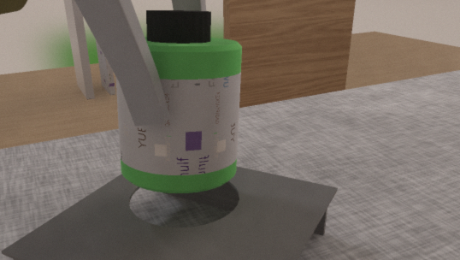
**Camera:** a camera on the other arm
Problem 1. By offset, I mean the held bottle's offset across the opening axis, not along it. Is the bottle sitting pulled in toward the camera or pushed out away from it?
Pulled in toward the camera, 5.3 mm.

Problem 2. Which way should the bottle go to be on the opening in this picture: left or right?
right

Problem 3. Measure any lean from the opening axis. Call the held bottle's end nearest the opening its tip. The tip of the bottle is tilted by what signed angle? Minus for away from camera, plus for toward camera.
+5°

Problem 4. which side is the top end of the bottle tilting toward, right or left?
right

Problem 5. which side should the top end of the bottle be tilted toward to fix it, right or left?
left
